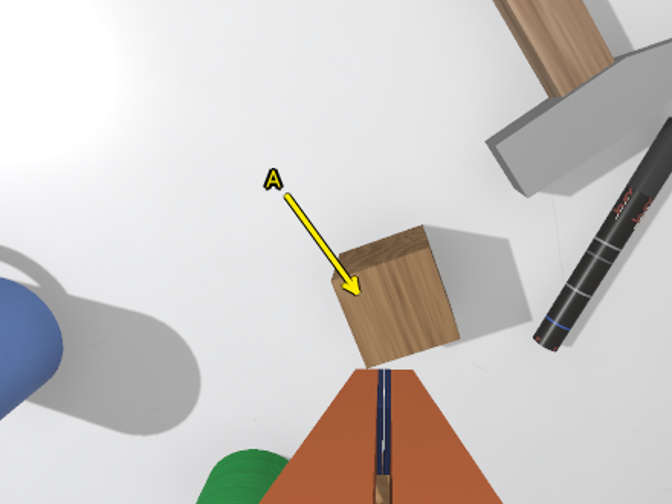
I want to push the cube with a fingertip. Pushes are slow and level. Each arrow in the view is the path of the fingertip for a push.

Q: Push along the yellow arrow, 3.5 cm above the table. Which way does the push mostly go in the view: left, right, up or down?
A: down

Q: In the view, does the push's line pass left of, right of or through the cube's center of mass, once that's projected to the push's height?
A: Left of it

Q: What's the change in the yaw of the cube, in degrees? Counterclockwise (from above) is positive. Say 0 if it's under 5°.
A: 23
